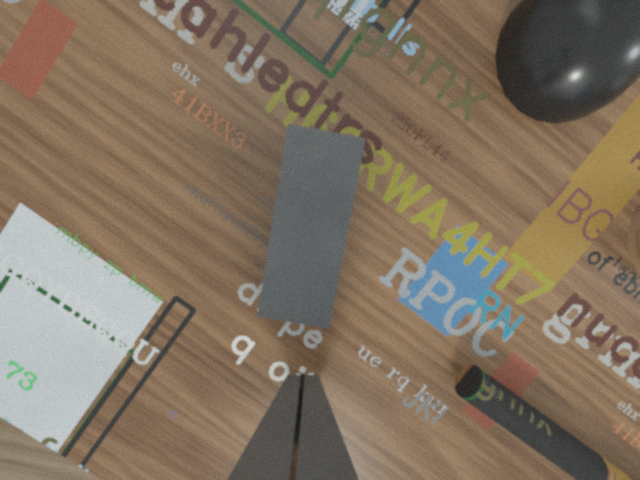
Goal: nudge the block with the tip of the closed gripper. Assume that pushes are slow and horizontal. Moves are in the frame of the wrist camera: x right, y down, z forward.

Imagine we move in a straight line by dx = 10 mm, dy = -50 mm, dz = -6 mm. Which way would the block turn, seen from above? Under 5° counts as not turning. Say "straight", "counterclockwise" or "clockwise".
counterclockwise

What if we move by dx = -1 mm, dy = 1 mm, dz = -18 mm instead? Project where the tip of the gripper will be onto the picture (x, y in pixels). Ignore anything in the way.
(297, 409)

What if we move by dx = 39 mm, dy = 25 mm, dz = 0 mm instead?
(386, 437)

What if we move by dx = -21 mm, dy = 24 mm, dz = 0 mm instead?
(259, 436)
